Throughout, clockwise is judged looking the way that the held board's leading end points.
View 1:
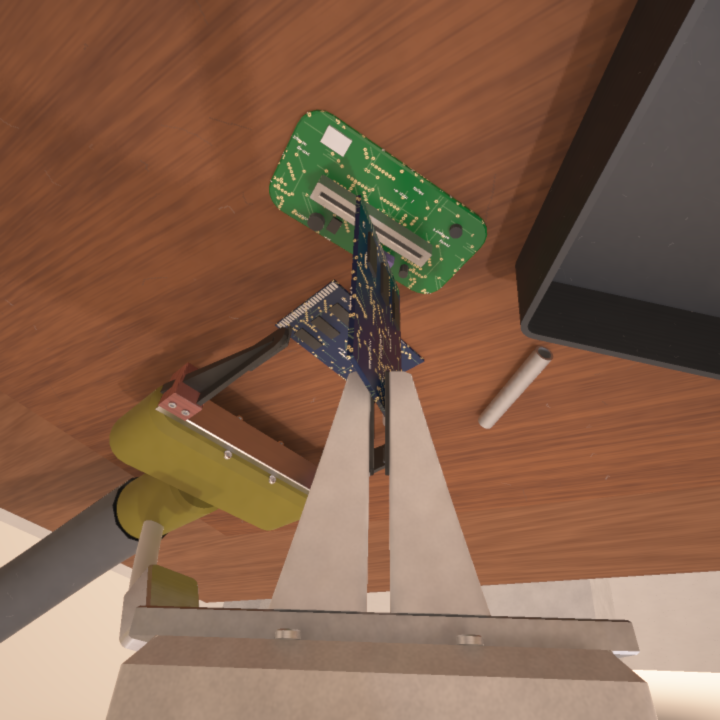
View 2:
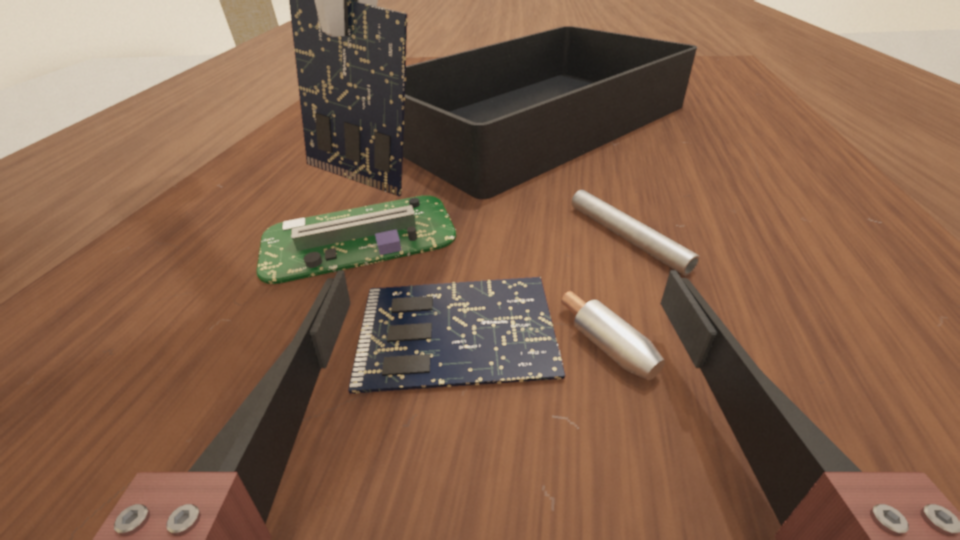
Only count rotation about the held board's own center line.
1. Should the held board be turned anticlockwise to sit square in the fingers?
No

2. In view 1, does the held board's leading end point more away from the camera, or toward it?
Away
